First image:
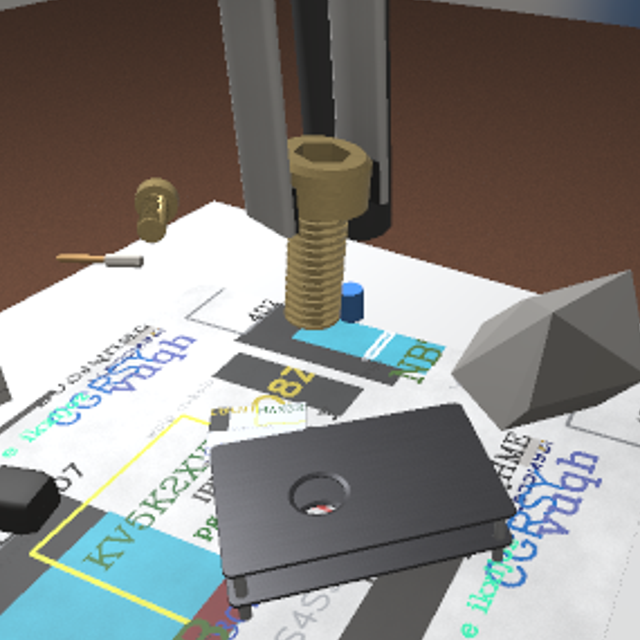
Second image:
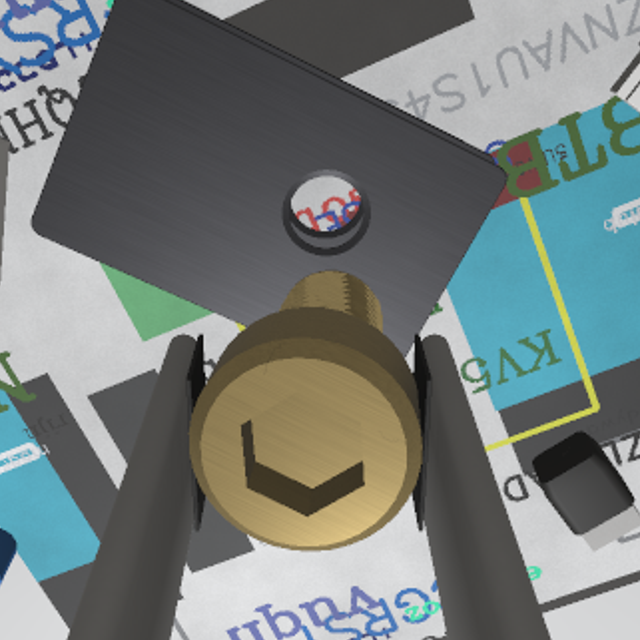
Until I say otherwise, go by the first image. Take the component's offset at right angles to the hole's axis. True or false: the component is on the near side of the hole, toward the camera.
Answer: True
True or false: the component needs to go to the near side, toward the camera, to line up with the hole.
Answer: False
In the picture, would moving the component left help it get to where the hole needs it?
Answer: Yes
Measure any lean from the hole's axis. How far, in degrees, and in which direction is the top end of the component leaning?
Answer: 7° to the right
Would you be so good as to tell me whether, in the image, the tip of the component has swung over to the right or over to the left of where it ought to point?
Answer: It has swung 7° over to the left.
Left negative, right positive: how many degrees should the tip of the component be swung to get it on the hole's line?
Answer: 7°
